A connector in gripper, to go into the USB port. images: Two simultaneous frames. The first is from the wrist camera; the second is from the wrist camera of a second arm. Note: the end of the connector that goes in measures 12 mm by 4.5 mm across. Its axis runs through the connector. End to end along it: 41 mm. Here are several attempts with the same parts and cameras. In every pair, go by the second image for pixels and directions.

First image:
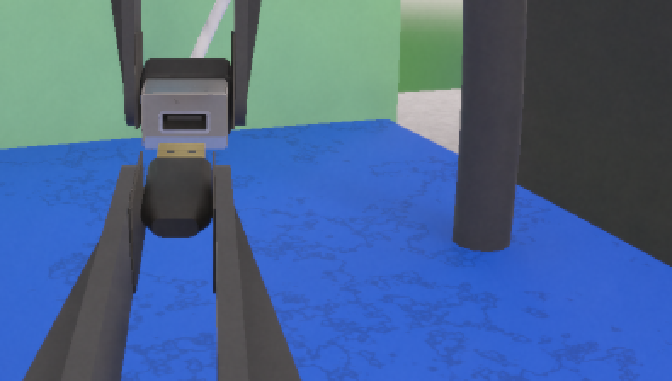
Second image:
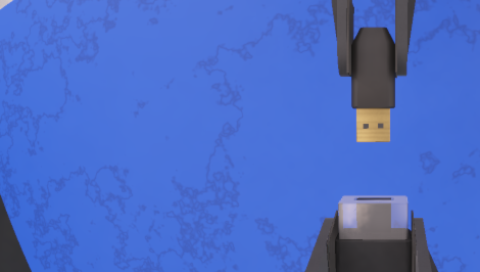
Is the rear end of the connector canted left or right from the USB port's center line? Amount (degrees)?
0 degrees

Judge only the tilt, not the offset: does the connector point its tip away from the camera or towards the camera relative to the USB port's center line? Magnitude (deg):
0 degrees
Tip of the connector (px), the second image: x=373, y=141
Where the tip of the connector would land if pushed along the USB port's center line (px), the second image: x=373, y=199

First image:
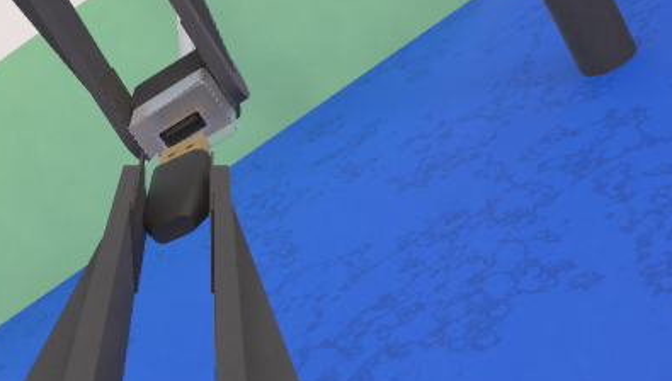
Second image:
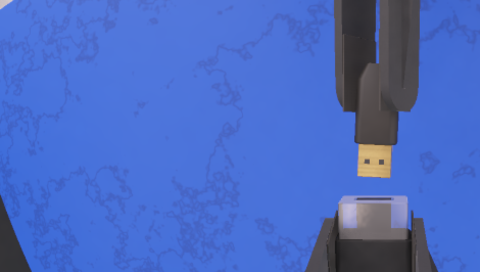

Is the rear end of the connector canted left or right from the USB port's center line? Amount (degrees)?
3 degrees right
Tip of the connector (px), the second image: x=374, y=176
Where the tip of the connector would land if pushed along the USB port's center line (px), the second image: x=374, y=198

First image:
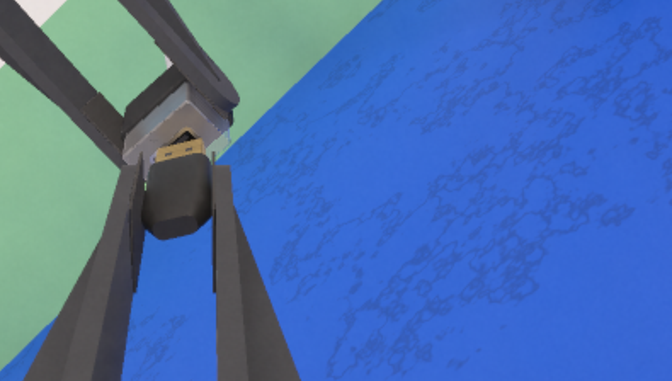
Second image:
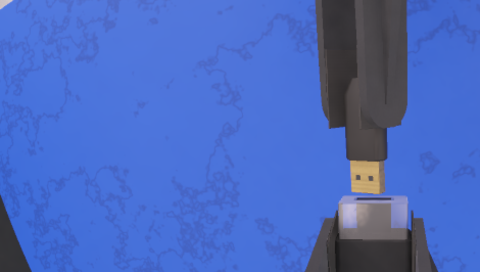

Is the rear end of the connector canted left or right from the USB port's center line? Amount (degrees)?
2 degrees left

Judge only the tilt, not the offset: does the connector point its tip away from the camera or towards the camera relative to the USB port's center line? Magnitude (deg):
4 degrees away
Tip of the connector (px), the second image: x=368, y=192
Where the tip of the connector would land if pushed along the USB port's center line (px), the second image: x=368, y=199
